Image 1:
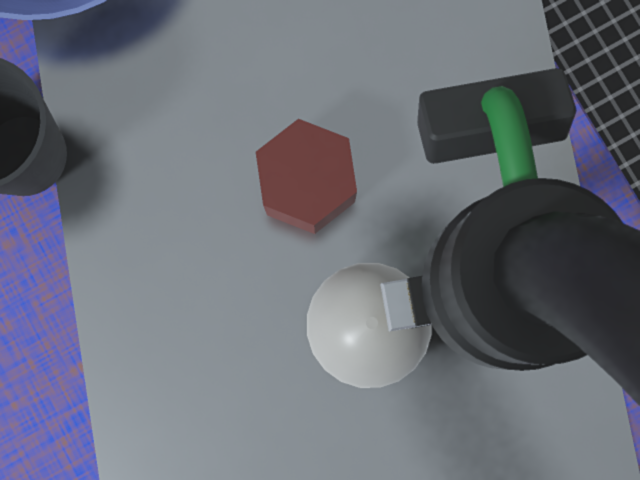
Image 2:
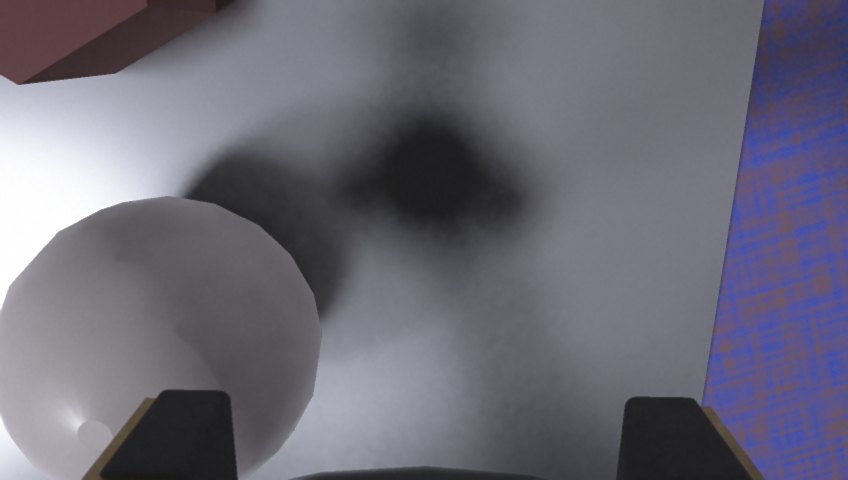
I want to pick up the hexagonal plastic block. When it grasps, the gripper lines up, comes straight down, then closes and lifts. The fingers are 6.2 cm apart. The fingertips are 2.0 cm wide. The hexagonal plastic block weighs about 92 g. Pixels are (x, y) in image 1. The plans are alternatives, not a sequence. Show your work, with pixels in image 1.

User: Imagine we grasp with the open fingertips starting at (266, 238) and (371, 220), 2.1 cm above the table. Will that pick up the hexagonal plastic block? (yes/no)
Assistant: Way in: clear.
The fingers overlap it by 2.0 cm from their tips.
They meet a corner or a slope.
That's too steep for friction to hold.
Answer: no

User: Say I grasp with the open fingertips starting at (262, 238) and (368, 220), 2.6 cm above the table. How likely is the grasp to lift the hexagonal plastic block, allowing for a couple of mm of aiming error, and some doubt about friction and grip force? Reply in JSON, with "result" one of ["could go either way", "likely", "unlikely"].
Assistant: Way in: clear.
The fingers overlap it by 1.5 cm from their tips.
They meet a corner or a slope.
That's too steep for friction to hold.
Answer: {"result": "unlikely"}

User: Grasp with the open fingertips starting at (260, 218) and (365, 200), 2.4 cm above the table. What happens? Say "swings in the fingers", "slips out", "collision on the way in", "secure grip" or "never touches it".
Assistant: Way in: clear.
The fingers overlap it by 1.7 cm from their tips.
Width at the pads: 5.2 cm
Once gripped, the pads press on it head-on.
Weight: about 92 g
Center of mass: (306, 177), 1.9 cm horizontally from the middle of where it's gripped
The pads can hold that.
Answer: secure grip

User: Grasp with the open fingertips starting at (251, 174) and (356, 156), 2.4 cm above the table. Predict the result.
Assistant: Way in: clear.
The fingers overlap it by 1.7 cm from their tips.
Width at the pads: 5.3 cm
Once gripped, the pads press on it head-on.
Weight: about 92 g
Center of mass: (306, 177), 0.7 cm horizontally from the middle of where it's gripped
The pads can hold that.
Answer: It's held firmly, and lifts cleanly.

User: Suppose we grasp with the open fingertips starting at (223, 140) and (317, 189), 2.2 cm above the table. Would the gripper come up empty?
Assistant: Way in: a finger hits the hexagonal plastic block at (322, 209).
Answer: Yes

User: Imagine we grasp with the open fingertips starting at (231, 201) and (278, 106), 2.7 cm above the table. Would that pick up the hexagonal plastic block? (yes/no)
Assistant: Way in: clear.
The fingers overlap it by 1.4 cm from their tips.
They meet a corner or a slope.
That's too steep for friction to hold.
Answer: no
